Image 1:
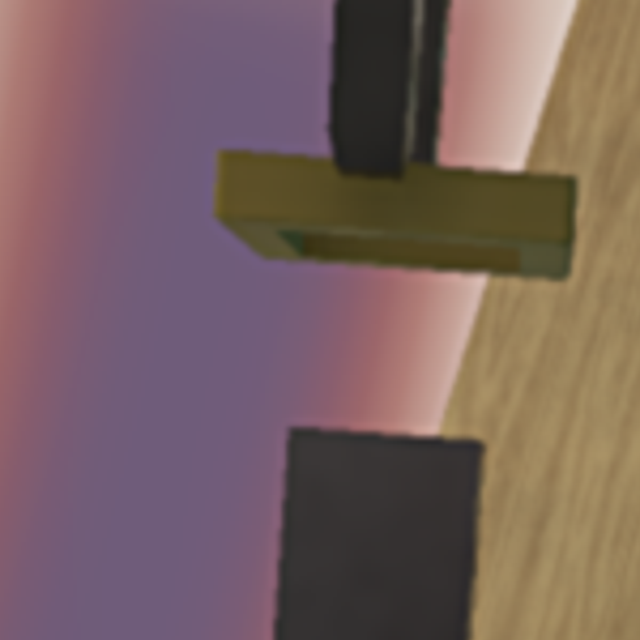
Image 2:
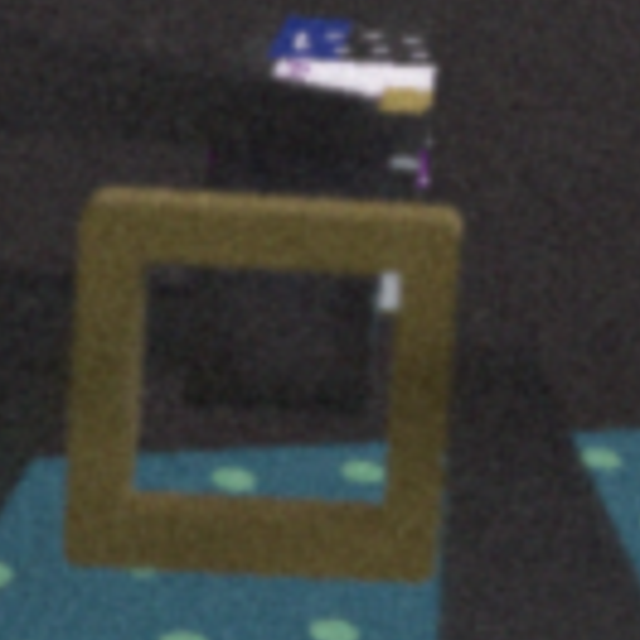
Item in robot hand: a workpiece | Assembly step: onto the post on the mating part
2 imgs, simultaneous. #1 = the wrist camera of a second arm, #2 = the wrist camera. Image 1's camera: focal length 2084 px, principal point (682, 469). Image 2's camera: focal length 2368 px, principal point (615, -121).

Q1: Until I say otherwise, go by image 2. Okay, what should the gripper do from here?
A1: It's lined up and straight, so slide it straight on.
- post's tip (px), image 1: (391, 436)
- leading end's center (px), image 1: (404, 252)
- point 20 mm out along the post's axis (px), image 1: (413, 119)
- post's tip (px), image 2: (279, 322)
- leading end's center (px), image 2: (267, 374)
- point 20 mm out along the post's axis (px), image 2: (252, 416)
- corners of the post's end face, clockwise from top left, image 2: (193, 228), (377, 238), (365, 416), (182, 407)
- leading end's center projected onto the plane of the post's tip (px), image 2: (282, 323)
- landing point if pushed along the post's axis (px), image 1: (392, 436)
